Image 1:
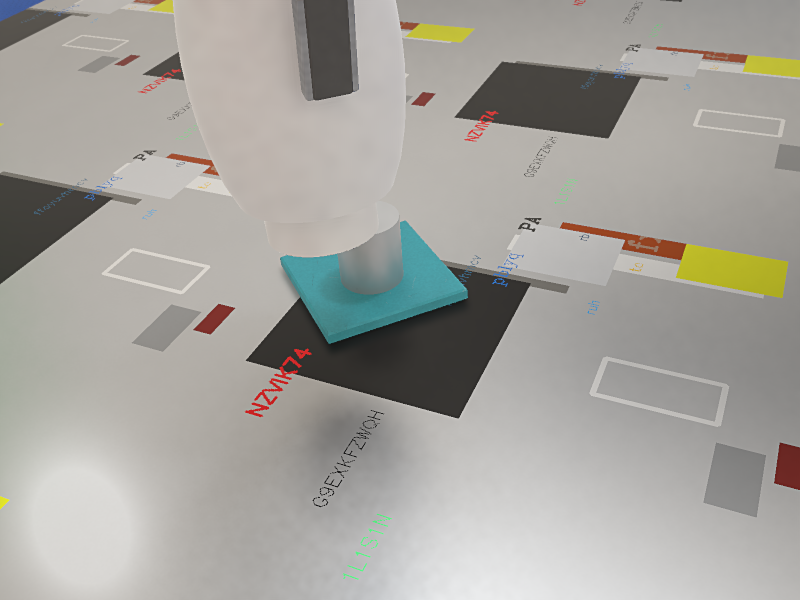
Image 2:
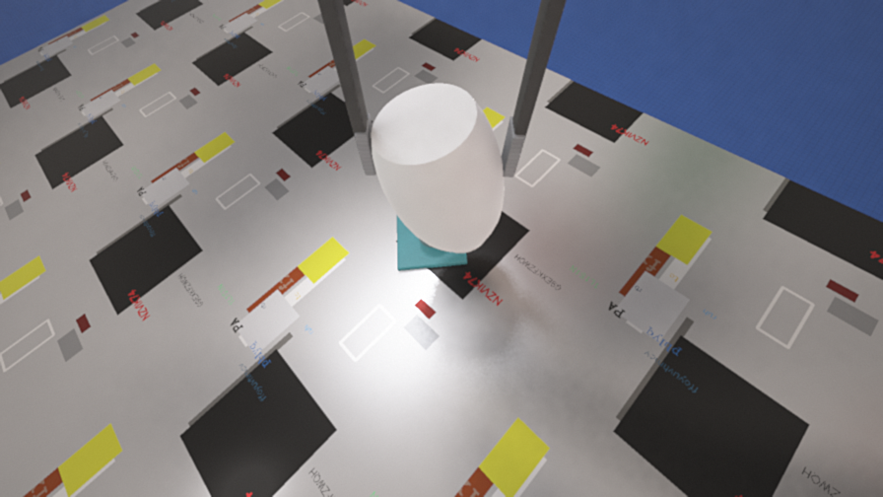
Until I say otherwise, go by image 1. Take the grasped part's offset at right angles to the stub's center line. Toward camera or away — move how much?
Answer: 26 mm away from the camera.

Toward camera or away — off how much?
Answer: 26 mm toward the camera.

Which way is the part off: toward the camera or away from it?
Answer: Toward the camera, 26 mm.

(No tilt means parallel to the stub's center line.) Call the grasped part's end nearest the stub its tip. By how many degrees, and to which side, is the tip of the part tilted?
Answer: 2° to the right

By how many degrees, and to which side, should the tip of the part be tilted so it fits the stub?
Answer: 2° to the left

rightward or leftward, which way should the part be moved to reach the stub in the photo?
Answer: rightward

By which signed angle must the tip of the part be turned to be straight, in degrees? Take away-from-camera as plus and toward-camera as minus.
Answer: +7°

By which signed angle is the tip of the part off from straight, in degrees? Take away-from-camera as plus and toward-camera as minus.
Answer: -7°
